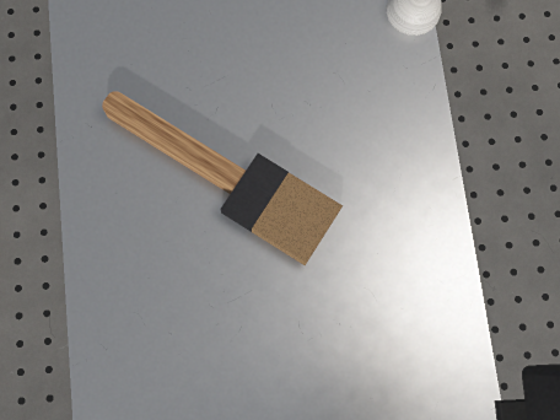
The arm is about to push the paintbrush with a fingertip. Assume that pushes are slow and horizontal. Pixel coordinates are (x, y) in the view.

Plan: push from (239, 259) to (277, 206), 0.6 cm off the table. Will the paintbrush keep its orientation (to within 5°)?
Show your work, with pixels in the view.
In the view, it goes mostly up.
The center of mass is at (237, 181).
The push's line passes right of the center of mass.
Pushing up, right of the center of mass, turns it counterclockwise.
Answer: No.
